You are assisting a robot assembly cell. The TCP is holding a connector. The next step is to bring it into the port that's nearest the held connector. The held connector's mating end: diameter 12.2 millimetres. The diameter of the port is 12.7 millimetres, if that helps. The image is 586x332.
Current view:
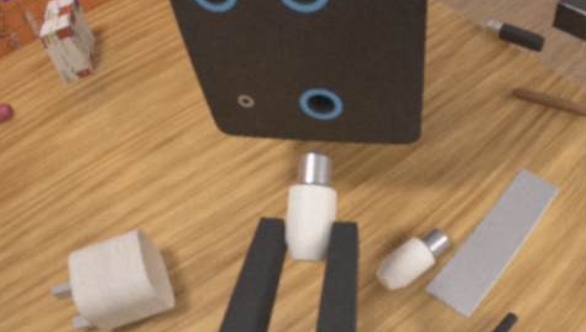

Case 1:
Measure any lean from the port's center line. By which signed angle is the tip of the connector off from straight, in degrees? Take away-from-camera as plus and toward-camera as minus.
-17.0°
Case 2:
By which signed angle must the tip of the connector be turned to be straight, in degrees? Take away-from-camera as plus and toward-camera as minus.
+17.0°
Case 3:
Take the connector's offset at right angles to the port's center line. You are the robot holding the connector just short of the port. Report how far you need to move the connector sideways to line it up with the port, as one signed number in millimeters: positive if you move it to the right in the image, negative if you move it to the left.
-2.0 mm
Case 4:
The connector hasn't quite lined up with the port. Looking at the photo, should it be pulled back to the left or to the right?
It should be pulled back to the left.
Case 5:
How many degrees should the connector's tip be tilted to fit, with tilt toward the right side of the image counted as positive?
5.7°
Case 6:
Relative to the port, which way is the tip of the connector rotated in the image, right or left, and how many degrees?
Left, 5.7 degrees
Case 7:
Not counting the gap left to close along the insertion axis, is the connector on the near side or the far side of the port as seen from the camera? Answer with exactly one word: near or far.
near
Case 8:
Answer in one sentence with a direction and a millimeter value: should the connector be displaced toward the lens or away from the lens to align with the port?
It should be displaced 4.0 mm away from the lens.
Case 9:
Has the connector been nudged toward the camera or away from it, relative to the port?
Toward it
